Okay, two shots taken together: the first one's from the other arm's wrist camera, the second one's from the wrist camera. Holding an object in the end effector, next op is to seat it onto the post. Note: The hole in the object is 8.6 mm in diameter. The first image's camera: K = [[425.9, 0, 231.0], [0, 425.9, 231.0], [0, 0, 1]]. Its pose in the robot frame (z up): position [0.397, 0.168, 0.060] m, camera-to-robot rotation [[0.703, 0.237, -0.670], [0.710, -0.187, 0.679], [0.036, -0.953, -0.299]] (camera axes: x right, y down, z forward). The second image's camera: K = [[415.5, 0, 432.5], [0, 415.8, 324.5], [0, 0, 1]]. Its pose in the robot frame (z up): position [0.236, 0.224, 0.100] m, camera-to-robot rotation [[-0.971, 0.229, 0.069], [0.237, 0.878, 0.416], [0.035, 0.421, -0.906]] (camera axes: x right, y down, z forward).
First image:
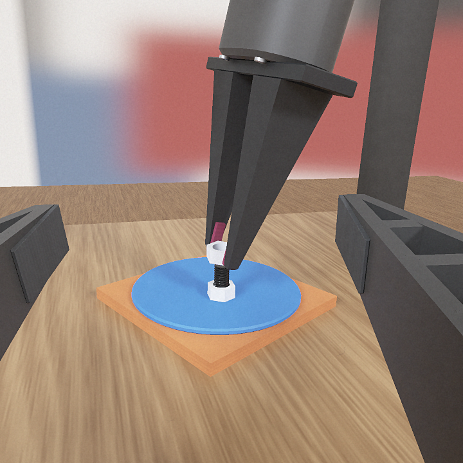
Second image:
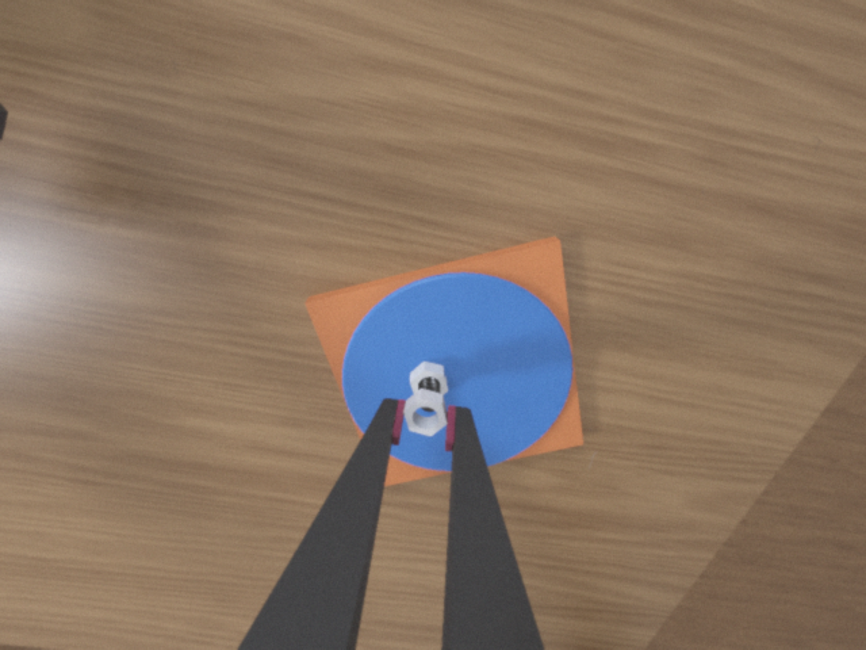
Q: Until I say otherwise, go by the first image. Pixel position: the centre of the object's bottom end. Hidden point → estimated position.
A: (220, 259)
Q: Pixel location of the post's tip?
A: (222, 264)
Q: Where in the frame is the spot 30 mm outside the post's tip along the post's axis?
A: (223, 207)
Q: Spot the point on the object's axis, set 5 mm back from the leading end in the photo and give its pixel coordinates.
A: (221, 250)
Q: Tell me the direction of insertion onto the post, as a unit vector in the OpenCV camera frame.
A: [-0.04, 0.95, 0.30]
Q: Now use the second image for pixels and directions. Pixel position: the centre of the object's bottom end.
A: (426, 406)
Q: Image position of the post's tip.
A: (430, 403)
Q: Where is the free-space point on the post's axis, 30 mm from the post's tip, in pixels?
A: (433, 466)
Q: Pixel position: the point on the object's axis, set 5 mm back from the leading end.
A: (425, 414)
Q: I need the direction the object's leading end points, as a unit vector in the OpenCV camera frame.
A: [0.05, -0.37, 0.93]
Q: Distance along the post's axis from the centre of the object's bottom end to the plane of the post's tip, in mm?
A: 3.7 mm
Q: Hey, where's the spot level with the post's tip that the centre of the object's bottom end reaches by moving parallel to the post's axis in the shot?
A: (426, 400)
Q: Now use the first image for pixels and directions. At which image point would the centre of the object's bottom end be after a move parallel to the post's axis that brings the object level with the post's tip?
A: (220, 266)
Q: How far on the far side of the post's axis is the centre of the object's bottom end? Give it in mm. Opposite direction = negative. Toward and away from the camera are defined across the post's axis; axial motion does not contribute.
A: -1.8
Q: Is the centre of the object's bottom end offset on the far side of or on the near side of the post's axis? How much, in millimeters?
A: Near side, 1.8 mm
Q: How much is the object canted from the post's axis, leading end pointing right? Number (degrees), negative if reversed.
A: 0
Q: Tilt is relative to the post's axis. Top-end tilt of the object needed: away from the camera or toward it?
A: The top end needs tilting 6° away from the camera.
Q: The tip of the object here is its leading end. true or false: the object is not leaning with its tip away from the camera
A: false
